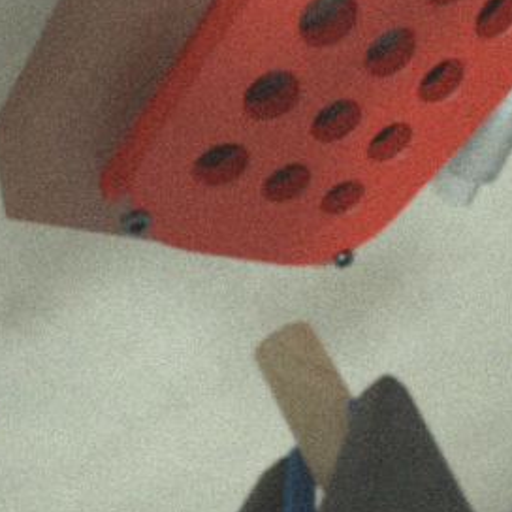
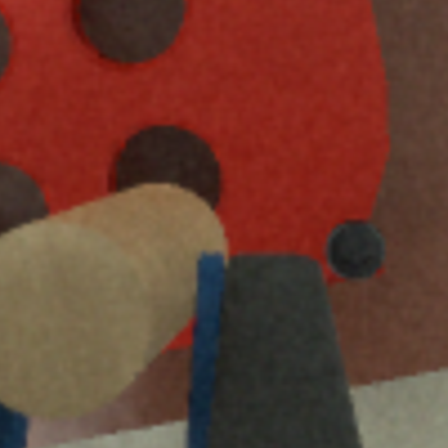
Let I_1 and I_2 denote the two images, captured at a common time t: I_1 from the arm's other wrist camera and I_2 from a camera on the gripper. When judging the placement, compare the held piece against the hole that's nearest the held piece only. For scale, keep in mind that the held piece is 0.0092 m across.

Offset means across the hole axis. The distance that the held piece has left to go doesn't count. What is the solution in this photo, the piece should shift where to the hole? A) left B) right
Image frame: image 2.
A
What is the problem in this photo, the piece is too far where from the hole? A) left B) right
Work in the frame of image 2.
B
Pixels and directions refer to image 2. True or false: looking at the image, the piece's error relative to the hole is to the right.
True
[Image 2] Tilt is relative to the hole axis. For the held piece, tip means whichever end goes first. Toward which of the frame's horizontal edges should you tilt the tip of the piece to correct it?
Toward the top edge
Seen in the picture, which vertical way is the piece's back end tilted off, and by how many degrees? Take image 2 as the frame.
Up, 2.3°
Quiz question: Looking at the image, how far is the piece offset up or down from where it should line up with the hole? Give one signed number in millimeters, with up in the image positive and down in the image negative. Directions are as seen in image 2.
-1.4 mm
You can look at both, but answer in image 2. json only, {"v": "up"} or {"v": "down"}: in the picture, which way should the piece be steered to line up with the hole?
{"v": "up"}
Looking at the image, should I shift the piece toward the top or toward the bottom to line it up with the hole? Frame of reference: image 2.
Shift it toward the top of the image.
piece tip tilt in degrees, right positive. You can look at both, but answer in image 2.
2.3
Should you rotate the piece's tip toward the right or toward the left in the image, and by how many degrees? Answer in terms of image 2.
Toward the left, 2.3°
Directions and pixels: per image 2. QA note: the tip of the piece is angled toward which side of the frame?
Right
